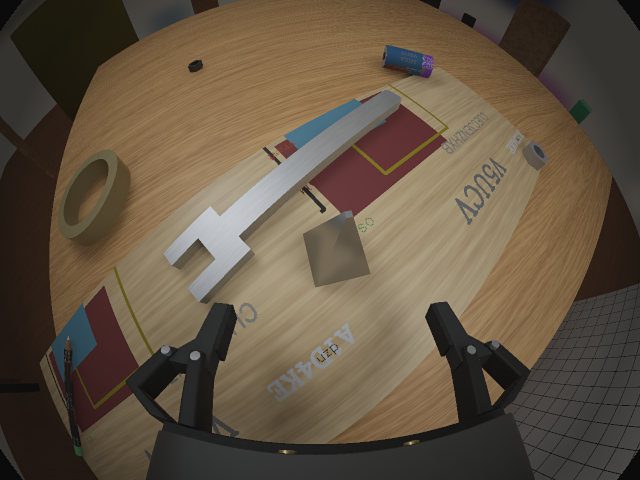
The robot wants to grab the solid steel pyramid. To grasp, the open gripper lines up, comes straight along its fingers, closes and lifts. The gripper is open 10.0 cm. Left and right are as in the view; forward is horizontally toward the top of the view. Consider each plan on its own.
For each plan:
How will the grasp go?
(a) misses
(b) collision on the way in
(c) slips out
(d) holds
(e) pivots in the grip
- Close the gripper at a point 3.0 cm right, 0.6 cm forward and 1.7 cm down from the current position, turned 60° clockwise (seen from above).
b
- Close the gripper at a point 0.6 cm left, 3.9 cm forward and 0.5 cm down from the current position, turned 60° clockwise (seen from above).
c
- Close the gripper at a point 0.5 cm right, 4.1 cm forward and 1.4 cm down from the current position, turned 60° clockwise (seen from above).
d
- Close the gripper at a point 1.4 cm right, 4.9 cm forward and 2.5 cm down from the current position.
d
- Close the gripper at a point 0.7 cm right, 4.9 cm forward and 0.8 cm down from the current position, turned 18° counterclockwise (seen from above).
d
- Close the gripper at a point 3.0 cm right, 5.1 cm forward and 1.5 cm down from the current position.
d
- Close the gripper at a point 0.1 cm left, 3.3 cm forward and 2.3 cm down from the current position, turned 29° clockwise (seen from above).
b
